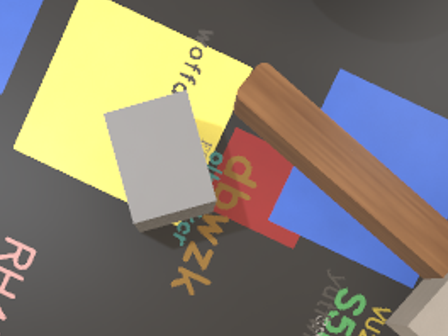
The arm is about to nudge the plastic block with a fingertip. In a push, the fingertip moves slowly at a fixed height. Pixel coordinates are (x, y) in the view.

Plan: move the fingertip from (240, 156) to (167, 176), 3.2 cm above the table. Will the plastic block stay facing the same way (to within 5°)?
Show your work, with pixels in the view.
In the view, it goes mostly left.
The center of mass is at (161, 166). Projected to the push's height, it's at (160, 160).
The push's line passes below the center of mass.
Pushing left, below the center of mass, turns it clockwise.
Answer: No.
